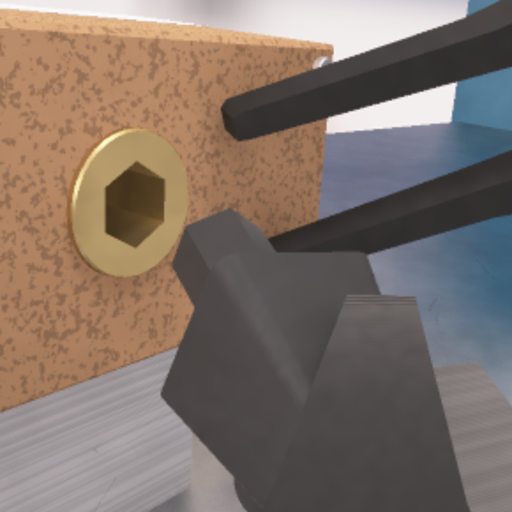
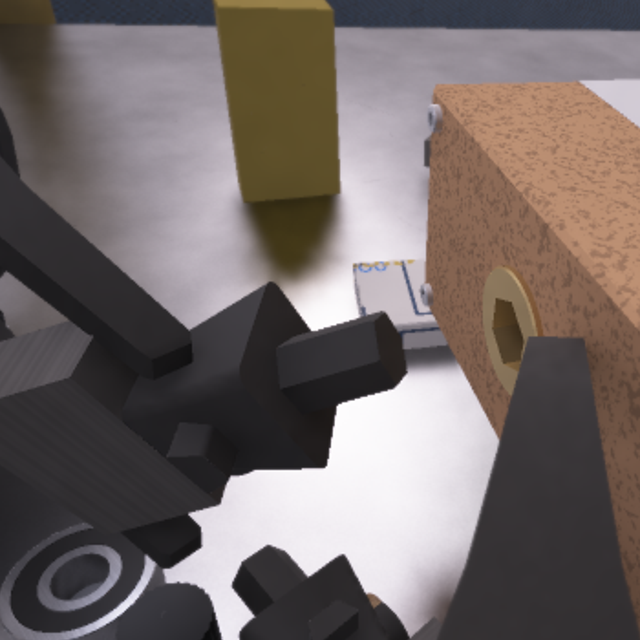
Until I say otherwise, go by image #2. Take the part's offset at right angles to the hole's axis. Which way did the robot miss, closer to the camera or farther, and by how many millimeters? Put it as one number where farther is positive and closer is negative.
+3 mm
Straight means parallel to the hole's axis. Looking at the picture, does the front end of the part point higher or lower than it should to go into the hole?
higher
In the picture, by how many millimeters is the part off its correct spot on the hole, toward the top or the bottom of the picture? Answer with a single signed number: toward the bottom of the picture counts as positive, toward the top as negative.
-2 mm
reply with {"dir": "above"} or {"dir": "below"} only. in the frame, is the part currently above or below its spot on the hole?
{"dir": "above"}
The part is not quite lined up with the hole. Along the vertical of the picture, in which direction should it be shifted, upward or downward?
Downward
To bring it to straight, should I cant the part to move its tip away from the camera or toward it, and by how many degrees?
Tip away from the camera, 32°
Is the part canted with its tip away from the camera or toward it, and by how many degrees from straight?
Tip toward the camera, 32°
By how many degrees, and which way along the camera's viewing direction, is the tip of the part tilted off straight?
32° toward the camera
